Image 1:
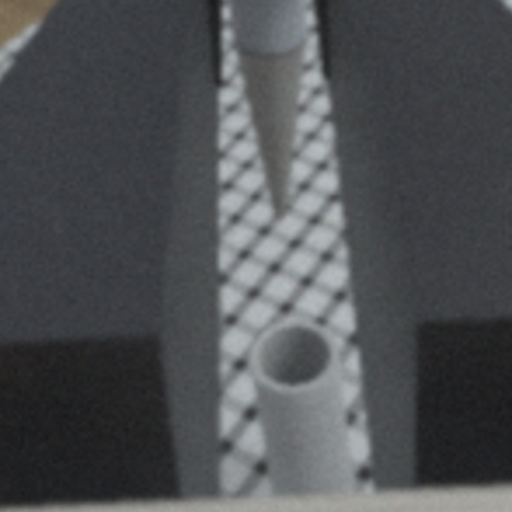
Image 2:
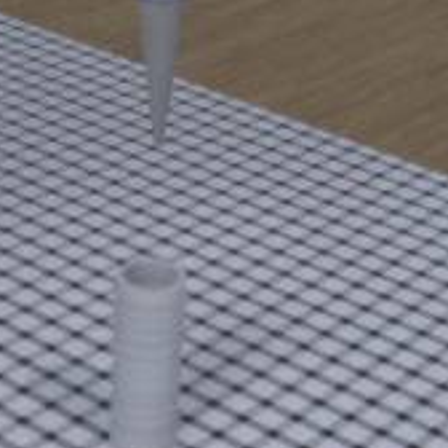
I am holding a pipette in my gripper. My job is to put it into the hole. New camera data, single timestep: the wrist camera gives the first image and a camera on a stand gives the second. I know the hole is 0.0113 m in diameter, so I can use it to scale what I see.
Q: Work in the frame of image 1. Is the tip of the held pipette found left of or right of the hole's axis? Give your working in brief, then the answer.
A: Tip at (280, 214), hole at (294, 355)
Gap along the axis ≈ 28.4 mm
Pushed straight in, it lands at (299, 354)
Its miss has a component of 5.7 px right
Scale that way ≈ 6.5 px/mm
Offset = 5.7 / 6.5 = 0.9 mm
Answer: Right
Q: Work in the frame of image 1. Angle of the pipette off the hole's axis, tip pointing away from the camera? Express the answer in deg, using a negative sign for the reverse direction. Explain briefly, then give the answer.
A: Tip at (280, 214)
30 mm back along its center line: (270, 41)
If it were straight, that would be at (256, 39)
The difference has a component of 2.9 px closer to the camera
At about 4.31 px/mm, that's 2.9 / 4.31 = 0.7 mm
Its back end leans asin(0.7 / 30) = 1° that way, so its tip points farther from the camera
Answer: 1
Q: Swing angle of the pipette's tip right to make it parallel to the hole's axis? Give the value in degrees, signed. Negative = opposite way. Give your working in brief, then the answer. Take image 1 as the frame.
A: Tip at (280, 214)
30 mm back along its center line: (270, 41)
If it were straight, that would be at (256, 39)
The difference has a component of 13.1 px right
At about 7.66 px/mm, that's 13.1 / 7.66 = 1.7 mm
Its back end leans asin(1.7 / 30) = 3° that way, so its tip points left
Answer: 3
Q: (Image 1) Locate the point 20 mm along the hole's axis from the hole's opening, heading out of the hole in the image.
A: (280, 258)
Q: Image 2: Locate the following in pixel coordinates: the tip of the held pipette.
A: (158, 142)
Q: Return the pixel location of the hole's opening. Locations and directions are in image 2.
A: (151, 274)
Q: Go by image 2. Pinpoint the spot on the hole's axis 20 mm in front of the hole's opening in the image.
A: (156, 180)
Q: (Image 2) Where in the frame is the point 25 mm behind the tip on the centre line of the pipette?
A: (161, 21)
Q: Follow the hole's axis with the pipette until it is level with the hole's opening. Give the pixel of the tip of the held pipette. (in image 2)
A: (151, 276)
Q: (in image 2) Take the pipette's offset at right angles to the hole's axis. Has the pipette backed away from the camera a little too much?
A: No
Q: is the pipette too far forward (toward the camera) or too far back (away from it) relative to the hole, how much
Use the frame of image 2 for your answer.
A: too far forward, 0.9 mm
